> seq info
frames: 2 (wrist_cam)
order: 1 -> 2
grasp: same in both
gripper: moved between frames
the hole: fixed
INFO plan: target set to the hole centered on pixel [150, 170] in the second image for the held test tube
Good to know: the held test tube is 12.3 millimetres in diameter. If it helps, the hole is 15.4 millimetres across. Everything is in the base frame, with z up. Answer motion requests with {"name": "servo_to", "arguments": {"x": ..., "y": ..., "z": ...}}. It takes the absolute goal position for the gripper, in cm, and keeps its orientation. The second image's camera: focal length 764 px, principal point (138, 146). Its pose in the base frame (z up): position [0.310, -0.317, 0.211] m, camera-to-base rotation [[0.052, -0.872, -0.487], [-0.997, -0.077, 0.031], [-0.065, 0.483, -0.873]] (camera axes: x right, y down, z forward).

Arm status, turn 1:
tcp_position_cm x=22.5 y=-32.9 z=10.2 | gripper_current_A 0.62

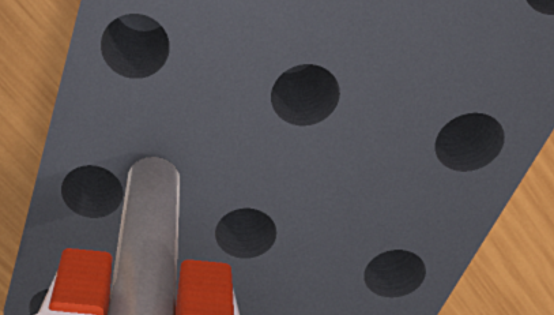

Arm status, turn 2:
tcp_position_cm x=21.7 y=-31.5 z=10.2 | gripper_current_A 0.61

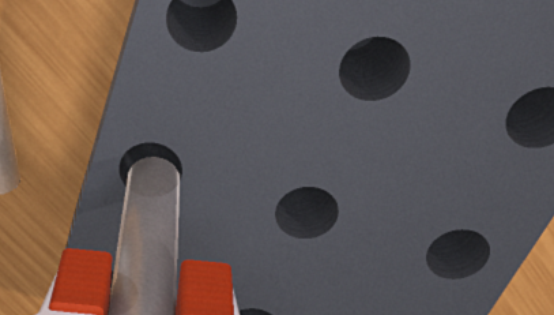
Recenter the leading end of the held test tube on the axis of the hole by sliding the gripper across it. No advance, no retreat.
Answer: {"name": "servo_to", "arguments": {"x": 21.7, "y": -31.4, "z": 10.2}}

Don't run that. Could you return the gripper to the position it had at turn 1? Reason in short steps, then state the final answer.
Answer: Now at x=21.7 y=-31.5 z=10.2
Move by x=0.8 y=-1.4 z=0.0
x: 21.7 + 0.8 = 22.5
y: -31.5 - 1.4 = -32.9
z: 10.2 + 0.0 = 10.2
Answer: {"name": "servo_to", "arguments": {"x": 22.5, "y": -32.9, "z": 10.2}}
